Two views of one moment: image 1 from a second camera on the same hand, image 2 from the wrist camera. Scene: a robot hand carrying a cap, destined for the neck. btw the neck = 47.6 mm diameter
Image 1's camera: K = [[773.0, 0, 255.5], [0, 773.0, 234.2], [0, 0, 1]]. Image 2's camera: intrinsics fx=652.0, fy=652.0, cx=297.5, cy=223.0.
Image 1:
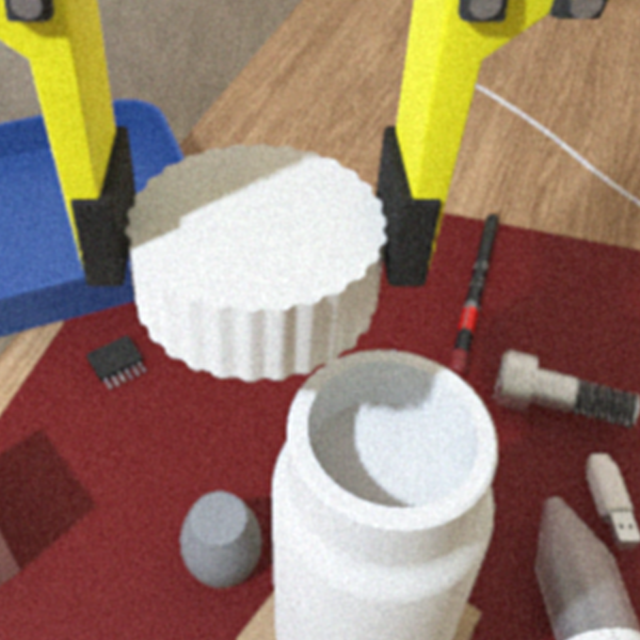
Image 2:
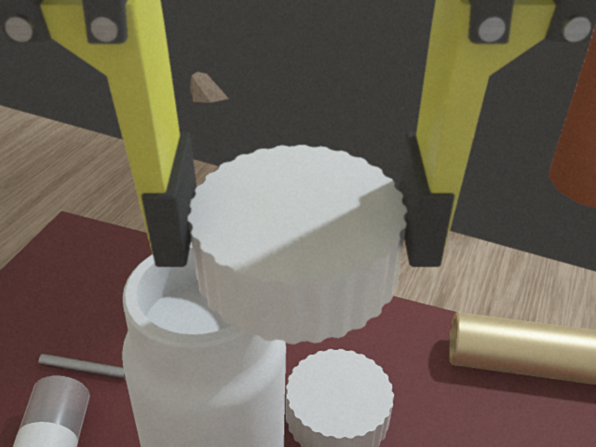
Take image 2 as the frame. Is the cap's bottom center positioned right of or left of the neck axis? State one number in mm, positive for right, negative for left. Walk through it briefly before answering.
Bottom at (297, 264), neck at (199, 287)
Gap along the axis ≈ 28.3 mm
Pushed straight on, it lands at (295, 335)
Its miss has a component of 93.8 px right
Scale that way ≈ 3.29 px/mm
Offset = 93.8 / 3.29 = 28.5 mm
Final answer: 28.5
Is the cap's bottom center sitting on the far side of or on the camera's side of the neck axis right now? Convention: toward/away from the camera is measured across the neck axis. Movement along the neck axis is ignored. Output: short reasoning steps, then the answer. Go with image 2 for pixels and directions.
Image 2: bottom at (297, 264), neck at (199, 287)
Image 1: bottom at (256, 285), neck at (391, 429)
Let g be the gap along the axis, d the offset away from image 2's camera, and s the offset to the right in image 2
s ≈ 28.5 mm
In image 2 it looks 3.2 mm out along the axis: 0.71 g + 0.7 d - 0.07 s = 3.2
In image 1 it looks 24.7 mm out along the axis: 0.56 g - 0.78 d - 0.28 s = 24.7
Solving: g = 28.5 mm, d = -21.5 mm
Final answer: Camera's side
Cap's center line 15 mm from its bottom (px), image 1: (256, 235)
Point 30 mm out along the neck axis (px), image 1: (405, 345)
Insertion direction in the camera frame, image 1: [0.03, 0.74, 0.68]
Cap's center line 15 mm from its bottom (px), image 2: (297, 221)
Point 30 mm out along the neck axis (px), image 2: (192, 212)
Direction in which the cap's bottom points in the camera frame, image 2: [0.00, 0.76, 0.65]
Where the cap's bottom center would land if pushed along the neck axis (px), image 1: (259, 364)
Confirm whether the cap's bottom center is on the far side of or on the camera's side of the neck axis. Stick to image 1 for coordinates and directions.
Far side
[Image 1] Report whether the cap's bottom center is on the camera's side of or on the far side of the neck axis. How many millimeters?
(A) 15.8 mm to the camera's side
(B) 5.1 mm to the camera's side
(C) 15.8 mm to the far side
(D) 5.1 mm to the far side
C
